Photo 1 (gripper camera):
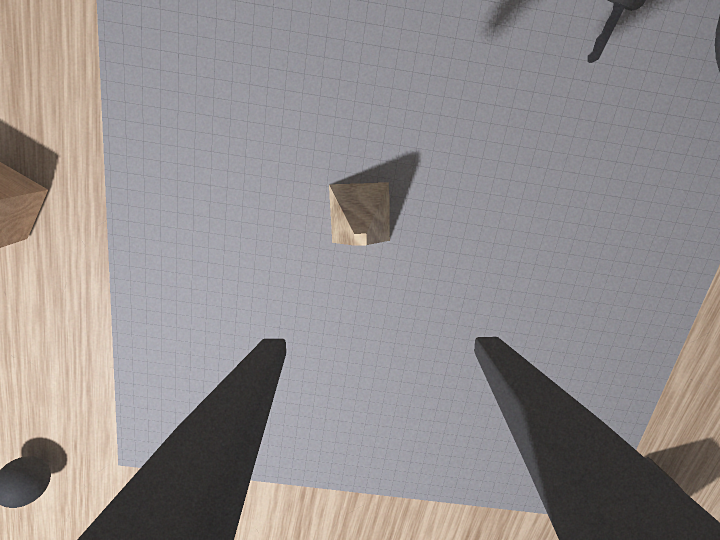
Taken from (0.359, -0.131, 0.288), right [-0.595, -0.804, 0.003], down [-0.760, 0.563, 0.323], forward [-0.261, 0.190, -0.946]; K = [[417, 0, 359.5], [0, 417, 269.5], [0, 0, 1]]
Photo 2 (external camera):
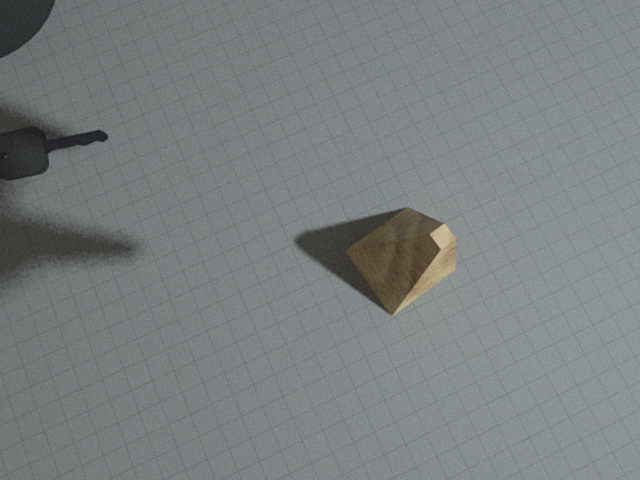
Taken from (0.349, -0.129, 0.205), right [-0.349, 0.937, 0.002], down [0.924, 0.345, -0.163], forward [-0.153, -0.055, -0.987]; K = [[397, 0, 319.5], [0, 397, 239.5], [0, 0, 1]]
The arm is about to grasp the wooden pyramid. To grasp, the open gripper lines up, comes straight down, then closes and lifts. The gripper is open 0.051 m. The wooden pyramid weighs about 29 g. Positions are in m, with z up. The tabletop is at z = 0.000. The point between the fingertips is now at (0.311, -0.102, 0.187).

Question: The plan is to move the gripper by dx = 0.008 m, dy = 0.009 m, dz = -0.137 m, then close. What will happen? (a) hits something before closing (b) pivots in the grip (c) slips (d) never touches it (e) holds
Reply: e

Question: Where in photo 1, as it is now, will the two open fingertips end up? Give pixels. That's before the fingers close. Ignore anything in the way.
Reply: (304, 226) and (391, 226)
